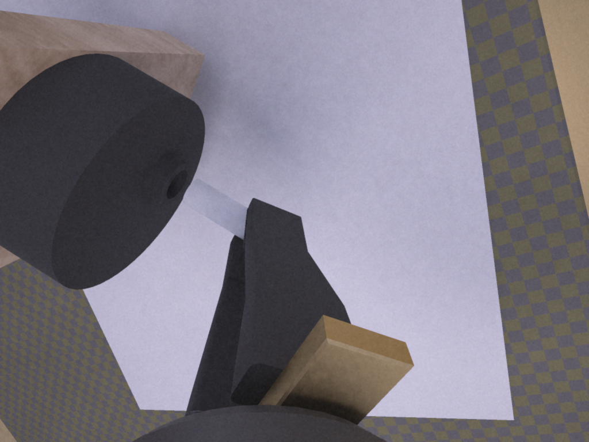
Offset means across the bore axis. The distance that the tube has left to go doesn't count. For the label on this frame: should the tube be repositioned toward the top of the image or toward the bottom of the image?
Bottom
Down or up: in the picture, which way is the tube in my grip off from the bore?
up
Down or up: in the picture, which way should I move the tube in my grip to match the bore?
down
